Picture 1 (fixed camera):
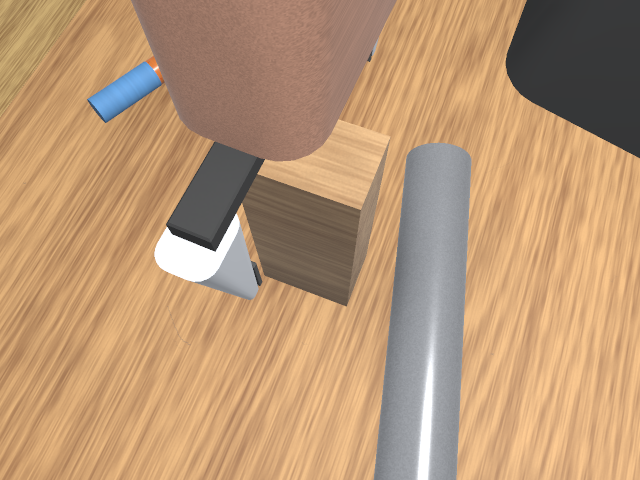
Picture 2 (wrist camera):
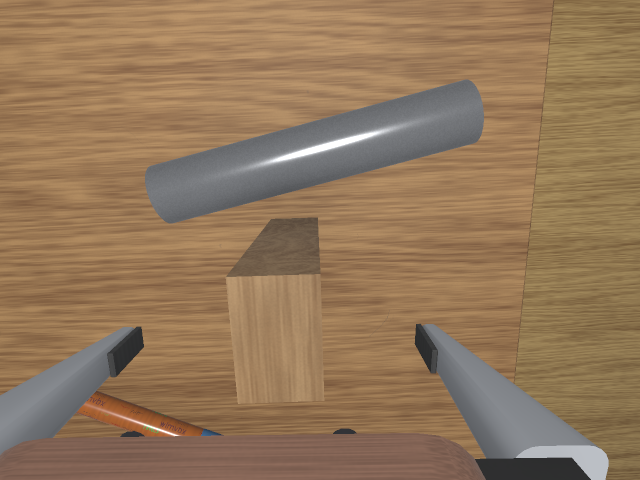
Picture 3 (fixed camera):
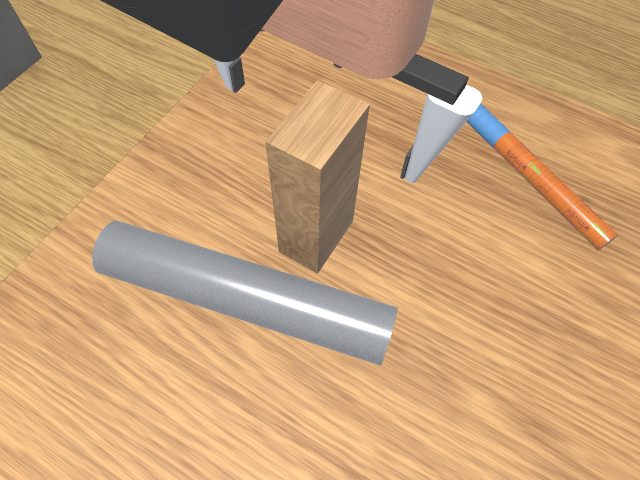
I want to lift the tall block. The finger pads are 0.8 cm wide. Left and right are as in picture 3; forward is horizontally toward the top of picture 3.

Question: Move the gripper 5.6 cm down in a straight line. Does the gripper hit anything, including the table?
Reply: Yes
